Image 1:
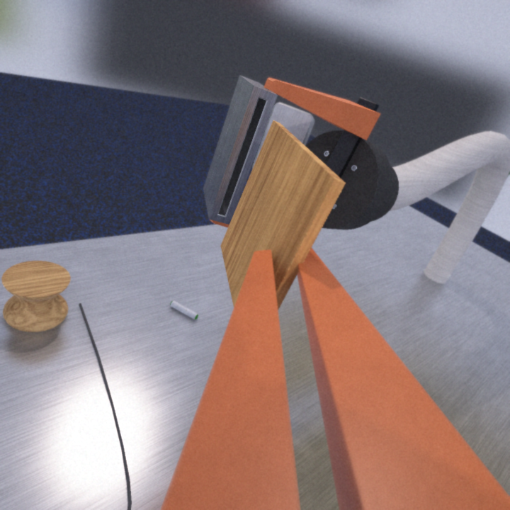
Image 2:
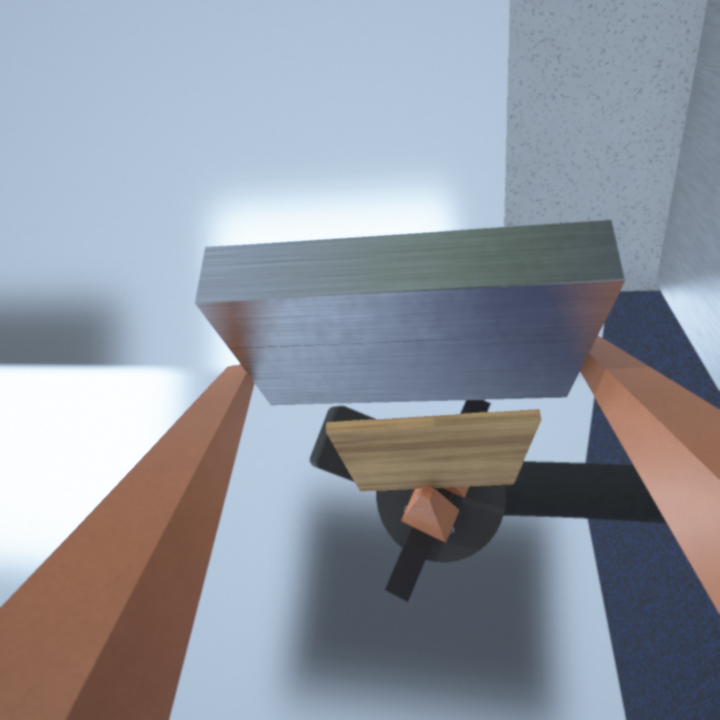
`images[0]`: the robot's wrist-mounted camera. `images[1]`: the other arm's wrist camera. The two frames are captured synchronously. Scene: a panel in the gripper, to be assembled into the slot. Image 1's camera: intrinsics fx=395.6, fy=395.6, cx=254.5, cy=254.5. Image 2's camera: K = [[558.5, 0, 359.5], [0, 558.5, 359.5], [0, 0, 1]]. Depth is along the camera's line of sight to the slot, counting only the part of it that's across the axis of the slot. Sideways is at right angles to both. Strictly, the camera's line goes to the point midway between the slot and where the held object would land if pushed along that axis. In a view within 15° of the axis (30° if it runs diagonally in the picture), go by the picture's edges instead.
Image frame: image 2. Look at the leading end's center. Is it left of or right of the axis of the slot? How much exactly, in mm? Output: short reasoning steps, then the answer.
Leading end at [431, 421], slot at [413, 378]
Gap along the axis ≈ 32.9 mm
Pushed straight in, it lands at [428, 378]
Its miss has a component of 15.2 px right
Scale that way ≈ 3.72 px/mm
Offset = 15.2 / 3.72 = 4.1 mm
So: right, 4.1 mm
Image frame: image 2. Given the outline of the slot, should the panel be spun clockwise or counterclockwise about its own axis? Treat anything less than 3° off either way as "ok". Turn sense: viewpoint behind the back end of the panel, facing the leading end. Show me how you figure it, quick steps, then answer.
Across its leading end, its midline runs from [326, 427] to [540, 414]
Matched to the slot, that would run from [326, 423] to [541, 418]
So it's rolled about 2° clockwise
So: ok
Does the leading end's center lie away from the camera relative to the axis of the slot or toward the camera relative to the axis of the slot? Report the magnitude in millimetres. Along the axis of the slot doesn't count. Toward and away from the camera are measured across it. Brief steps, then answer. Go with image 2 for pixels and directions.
Image 2: leading end at [431, 421], slot at [413, 378]
Image 1: leading end at [248, 188], slot at [241, 161]
Let g be the gap along the axis, d the offset away from image 2's camera, and s the offset to the right in image 2
s ≈ 4.1 mm
In image 2 it looks 14.2 mm out along the axis: 0.42 g - 0.91 d + 0.03 s = 14.2
In image 1 it looks -2.8 mm across the axis (right is positive): -0.65 d - 0.76 s = -2.8
Solving: g = 32.5 mm, d = -0.5 mm
So: toward, 0.5 mm
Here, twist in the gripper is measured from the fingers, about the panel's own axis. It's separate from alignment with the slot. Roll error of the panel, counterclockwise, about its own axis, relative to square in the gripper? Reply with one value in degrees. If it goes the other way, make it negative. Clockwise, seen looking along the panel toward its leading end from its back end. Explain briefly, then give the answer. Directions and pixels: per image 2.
Across its leading end, its midline runs from [326, 427] to [540, 414]
Square in the fingers, that would run from [338, 382] to [535, 464]
So it's rolled about 28° clockwise
So: -28
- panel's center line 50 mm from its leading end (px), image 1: [269, 233]
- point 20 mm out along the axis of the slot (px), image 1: [246, 172]
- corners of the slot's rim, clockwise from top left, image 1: [259, 98], [266, 100], [225, 216], [218, 214]
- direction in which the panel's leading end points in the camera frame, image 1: [-0.18, -0.49, 0.85]
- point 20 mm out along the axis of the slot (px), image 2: [416, 406]
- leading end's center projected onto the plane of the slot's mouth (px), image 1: [238, 167]
